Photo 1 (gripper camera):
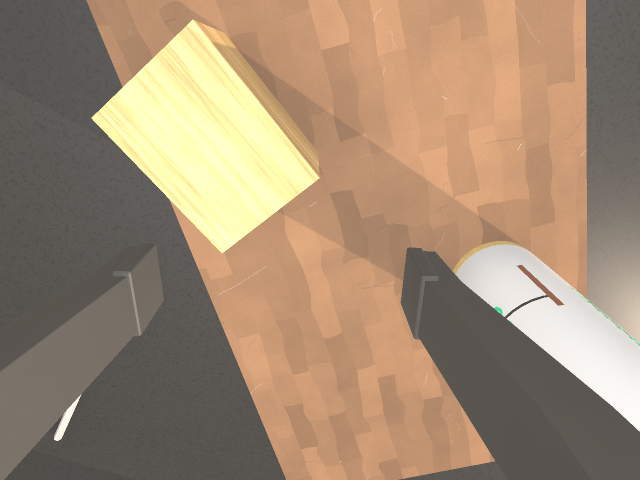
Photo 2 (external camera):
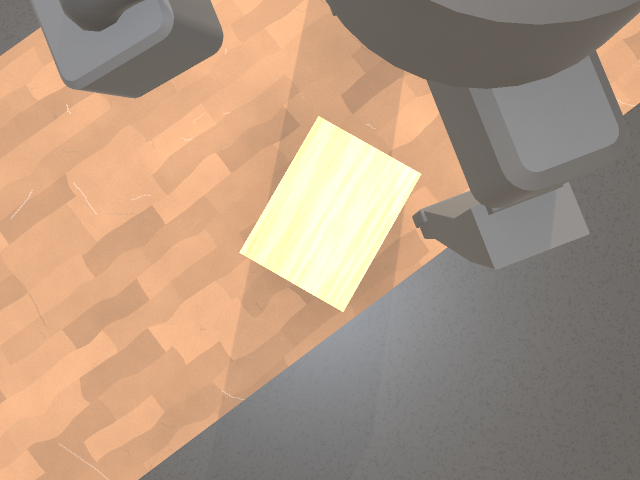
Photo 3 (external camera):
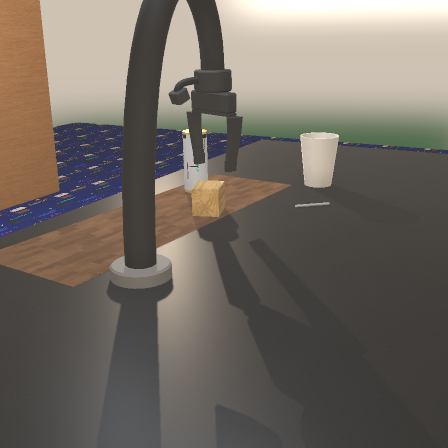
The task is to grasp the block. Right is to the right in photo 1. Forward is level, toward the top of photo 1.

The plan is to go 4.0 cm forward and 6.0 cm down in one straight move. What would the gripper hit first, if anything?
The block
